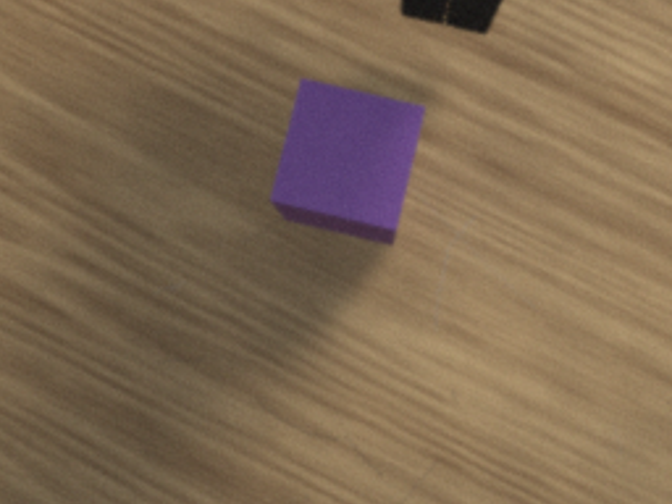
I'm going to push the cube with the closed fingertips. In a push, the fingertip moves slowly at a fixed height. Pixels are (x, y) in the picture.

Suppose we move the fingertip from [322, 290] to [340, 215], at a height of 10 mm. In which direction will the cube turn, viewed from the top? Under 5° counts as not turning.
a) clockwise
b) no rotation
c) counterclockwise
b
